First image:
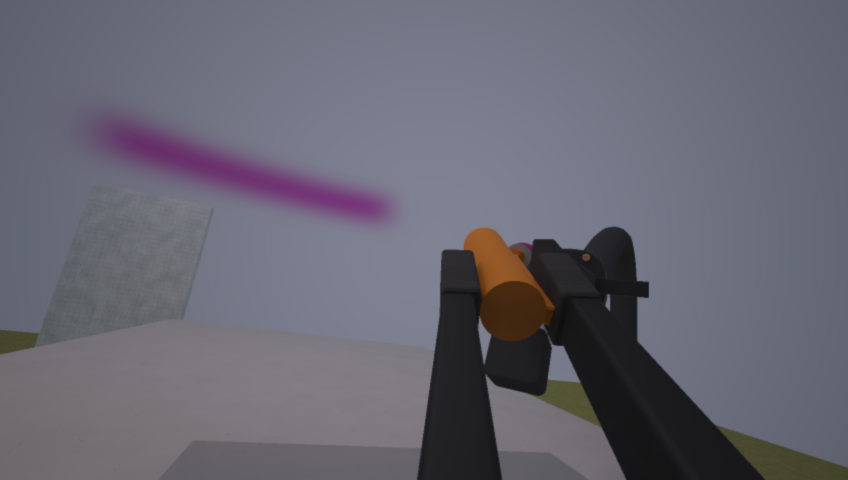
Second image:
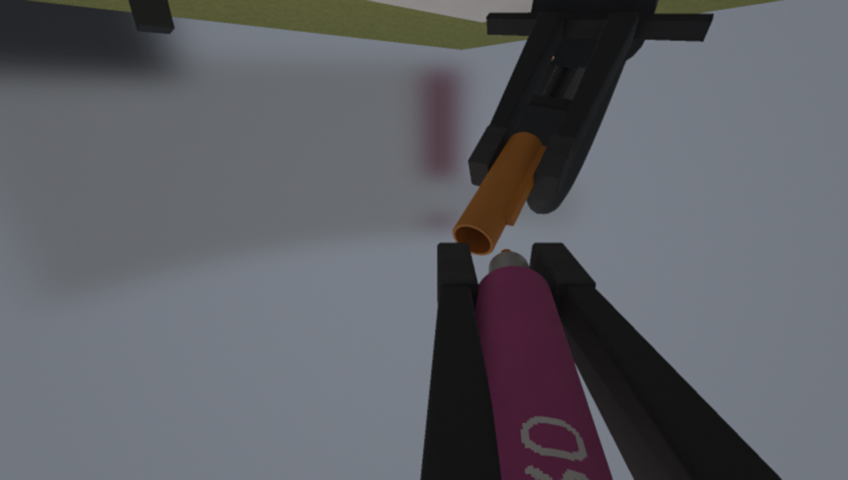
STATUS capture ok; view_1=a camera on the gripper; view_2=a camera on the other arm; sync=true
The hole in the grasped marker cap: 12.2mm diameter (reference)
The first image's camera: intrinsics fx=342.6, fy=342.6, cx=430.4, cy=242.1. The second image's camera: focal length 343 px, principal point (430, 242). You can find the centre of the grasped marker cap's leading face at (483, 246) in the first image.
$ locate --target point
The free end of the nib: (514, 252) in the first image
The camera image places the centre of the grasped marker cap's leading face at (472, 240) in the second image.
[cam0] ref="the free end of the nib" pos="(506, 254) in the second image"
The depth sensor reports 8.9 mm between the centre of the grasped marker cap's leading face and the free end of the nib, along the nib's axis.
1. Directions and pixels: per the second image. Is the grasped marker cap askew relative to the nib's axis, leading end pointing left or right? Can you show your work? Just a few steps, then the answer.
Leading end at (472, 240)
50 mm back along its center line: (522, 152)
If it were straight, that would be at (475, 195)
The difference has a component of 47.8 px right
At about 2.41 px/mm, that's 47.8 / 2.41 = 19.8 mm
Its tail end leans asin(19.8 / 50) = 23° that way, so its leading end points left
Final answer: left
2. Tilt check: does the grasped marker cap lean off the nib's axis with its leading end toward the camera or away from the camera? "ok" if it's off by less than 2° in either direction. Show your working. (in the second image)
Leading end at (472, 240)
50 mm back along its center line: (522, 152)
If it were straight, that would be at (475, 195)
The difference has a component of 44.0 px toward the camera
At about 2.33 px/mm, that's 44.0 / 2.33 = 18.9 mm
Its tail end leans asin(18.9 / 50) = 22° that way, so its leading end points away from the camera
Final answer: away
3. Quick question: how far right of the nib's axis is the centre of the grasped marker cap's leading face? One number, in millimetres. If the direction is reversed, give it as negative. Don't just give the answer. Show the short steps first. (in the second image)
Leading end at (472, 240), nib at (506, 254)
Gap along the axis ≈ 8.9 mm
Pushed straight on, it lands at (471, 252)
Its miss has a component of 34.6 px left
Scale that way ≈ 3.45 px/mm
Offset = 34.6 / 3.45 = 10.0 mm
Final answer: -10.0
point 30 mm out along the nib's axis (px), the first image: (500, 235)
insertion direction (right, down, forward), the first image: [0.36, 0.20, 0.91]
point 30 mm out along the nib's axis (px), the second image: (501, 218)
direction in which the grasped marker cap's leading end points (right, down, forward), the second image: [-0.47, 0.71, -0.53]
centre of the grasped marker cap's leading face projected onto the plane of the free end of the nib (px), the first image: (488, 250)
